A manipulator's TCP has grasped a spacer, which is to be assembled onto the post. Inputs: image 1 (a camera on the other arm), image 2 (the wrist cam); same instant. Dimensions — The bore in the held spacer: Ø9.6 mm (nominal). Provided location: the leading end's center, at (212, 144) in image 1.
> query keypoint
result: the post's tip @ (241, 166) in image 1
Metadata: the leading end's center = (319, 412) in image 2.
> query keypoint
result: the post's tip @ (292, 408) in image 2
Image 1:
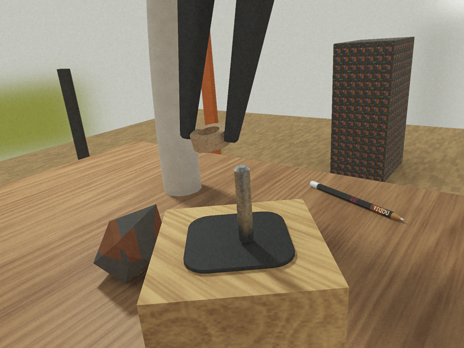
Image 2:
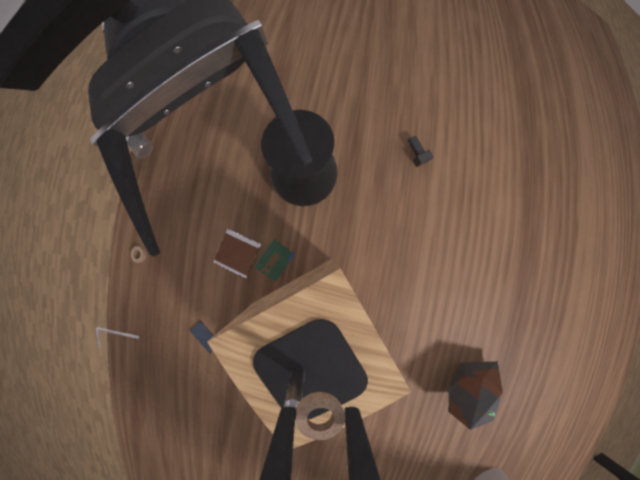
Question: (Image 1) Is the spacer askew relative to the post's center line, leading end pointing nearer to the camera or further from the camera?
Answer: Further

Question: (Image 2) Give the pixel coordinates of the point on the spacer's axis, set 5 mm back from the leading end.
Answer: (320, 418)

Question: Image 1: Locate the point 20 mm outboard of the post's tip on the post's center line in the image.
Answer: (238, 122)

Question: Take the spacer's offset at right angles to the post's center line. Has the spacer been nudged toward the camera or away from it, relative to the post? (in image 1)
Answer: Away from it

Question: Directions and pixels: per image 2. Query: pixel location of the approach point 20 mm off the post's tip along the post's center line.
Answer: (287, 437)

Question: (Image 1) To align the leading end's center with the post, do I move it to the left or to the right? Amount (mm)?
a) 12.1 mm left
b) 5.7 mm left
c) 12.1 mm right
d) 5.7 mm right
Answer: c

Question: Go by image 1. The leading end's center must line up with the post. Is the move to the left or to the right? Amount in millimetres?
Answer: Right, 12.1 mm

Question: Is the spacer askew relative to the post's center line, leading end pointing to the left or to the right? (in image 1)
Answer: Right

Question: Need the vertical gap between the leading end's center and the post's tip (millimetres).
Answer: 11.0 mm

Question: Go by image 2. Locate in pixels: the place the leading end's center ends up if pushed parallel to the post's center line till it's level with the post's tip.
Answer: (319, 398)

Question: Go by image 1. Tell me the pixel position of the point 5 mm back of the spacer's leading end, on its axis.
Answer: (209, 134)

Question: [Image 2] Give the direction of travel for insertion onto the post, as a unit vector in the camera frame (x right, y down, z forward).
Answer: [0.00, 0.02, 1.00]

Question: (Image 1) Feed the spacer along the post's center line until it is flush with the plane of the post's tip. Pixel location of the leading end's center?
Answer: (214, 167)

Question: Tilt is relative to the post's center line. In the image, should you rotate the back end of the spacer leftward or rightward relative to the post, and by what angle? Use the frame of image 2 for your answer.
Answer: Leftward, 4°

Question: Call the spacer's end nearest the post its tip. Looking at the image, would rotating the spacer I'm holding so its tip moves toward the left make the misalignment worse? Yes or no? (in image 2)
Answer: Yes
